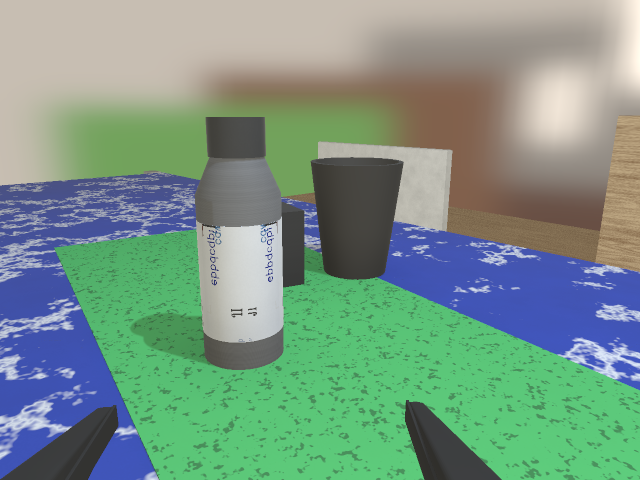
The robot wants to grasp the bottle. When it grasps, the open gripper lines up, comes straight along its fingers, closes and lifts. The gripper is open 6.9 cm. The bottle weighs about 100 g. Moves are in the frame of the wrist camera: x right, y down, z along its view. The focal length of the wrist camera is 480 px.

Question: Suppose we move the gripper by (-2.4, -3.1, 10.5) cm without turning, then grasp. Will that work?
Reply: No.

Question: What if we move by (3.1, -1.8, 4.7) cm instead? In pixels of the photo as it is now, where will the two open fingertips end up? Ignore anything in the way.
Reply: (268, 311) and (471, 309)
